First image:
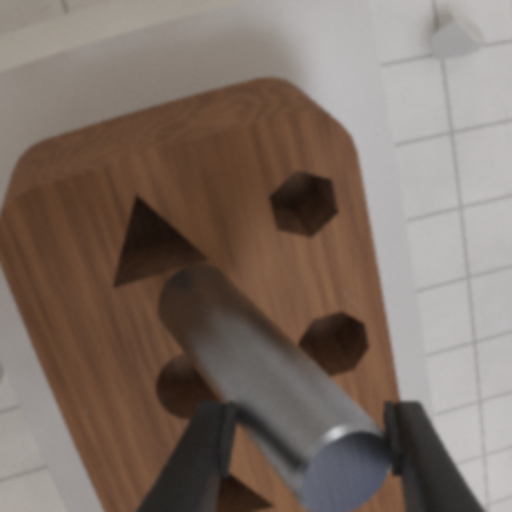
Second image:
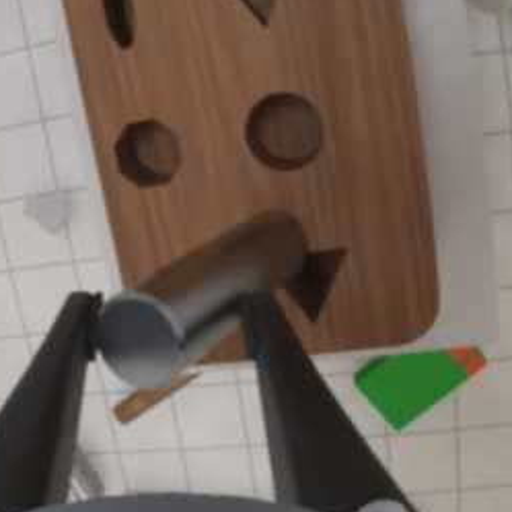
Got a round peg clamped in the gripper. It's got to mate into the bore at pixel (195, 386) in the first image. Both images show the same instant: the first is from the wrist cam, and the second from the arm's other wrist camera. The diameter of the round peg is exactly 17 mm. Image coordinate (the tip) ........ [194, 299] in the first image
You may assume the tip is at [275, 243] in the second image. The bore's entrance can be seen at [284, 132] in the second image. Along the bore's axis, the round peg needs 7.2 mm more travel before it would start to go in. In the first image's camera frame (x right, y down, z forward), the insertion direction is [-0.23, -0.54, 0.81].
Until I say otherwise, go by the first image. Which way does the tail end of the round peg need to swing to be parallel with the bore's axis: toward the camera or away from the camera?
Toward
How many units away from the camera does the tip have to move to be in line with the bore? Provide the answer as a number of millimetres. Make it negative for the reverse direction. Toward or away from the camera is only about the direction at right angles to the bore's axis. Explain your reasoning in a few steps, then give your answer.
Tip at [194, 299], bore at [195, 386]
Gap along the axis ≈ 7.2 mm
Pushed straight in, it lands at [190, 286]
Its miss has a component of 97.8 px toward the camera
Scale that way ≈ 3.89 px/mm
Offset = 97.8 / 3.89 = 25.1 mm
Answer: 25.1
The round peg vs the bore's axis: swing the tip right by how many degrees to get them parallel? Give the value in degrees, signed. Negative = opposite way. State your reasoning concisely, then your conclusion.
Tip at [194, 299]
50 mm back along its center line: [294, 414]
If it were straight, that would be at [229, 426]
The difference has a component of 67.1 px right
At about 6.05 px/mm, that's 67.1 / 6.05 = 11.1 mm
Its tail end leans asin(11.1 / 50) = 13° that way, so its tip points left
Answer: 13
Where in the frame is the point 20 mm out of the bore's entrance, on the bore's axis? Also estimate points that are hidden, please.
[206, 432]
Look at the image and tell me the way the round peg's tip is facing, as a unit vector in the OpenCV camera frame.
[-0.44, -0.50, 0.74]
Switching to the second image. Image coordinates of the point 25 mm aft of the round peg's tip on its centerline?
[236, 271]
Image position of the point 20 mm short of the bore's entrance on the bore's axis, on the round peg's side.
[275, 143]
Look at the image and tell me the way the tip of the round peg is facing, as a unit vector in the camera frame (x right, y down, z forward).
[0.44, -0.32, 0.84]
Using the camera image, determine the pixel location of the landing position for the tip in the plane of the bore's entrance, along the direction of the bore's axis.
[278, 235]
